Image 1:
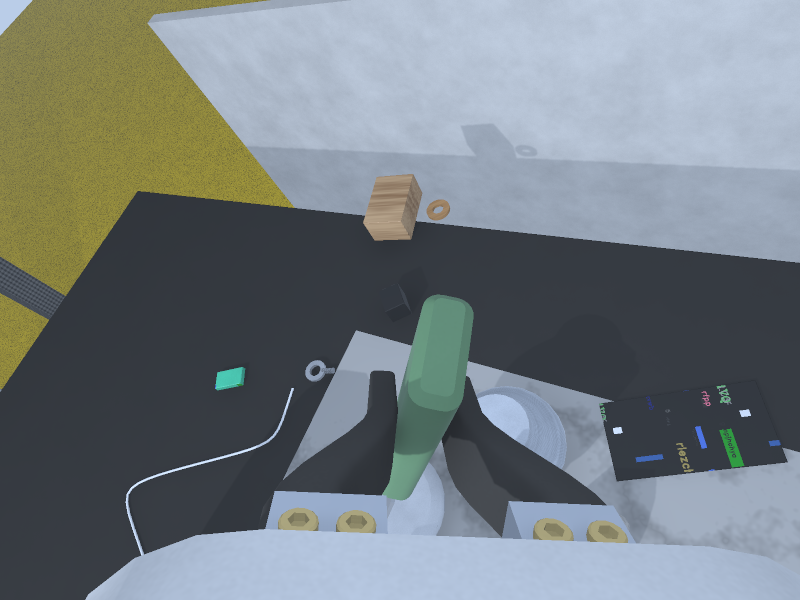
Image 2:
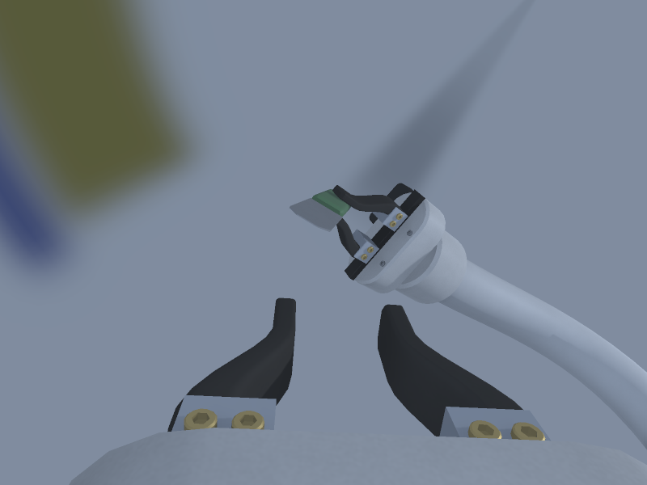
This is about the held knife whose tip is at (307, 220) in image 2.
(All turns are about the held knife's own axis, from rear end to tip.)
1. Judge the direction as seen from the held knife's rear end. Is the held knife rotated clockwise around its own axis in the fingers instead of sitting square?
Yes
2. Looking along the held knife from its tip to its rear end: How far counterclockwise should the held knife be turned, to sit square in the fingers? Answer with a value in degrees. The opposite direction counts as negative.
-9.1
